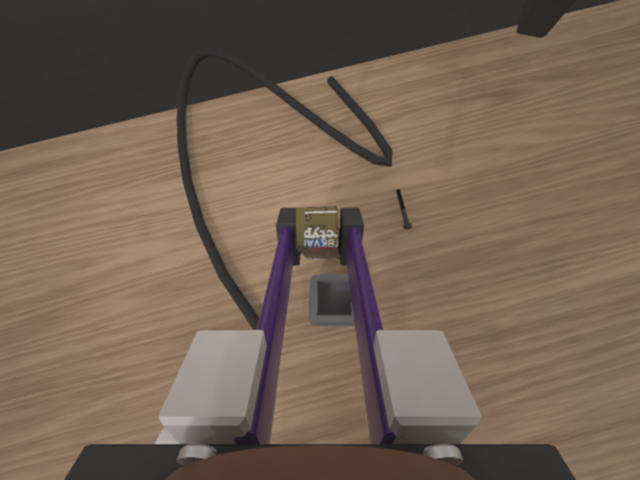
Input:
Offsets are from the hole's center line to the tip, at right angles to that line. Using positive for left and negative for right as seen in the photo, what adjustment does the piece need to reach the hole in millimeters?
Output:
-5 mm
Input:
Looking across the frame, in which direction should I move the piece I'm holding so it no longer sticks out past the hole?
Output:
To the right.
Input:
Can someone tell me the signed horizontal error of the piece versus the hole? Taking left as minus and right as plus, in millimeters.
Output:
-5 mm
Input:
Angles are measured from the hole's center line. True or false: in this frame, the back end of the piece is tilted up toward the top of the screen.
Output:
False
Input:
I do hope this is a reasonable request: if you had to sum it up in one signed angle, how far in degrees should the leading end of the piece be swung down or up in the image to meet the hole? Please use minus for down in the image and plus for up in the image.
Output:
-6°
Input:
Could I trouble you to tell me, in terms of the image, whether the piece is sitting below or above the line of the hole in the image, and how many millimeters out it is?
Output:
Above, 27 mm
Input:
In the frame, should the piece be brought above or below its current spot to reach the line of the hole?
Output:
Below
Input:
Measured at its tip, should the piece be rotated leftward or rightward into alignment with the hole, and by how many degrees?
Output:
Leftward, 2°
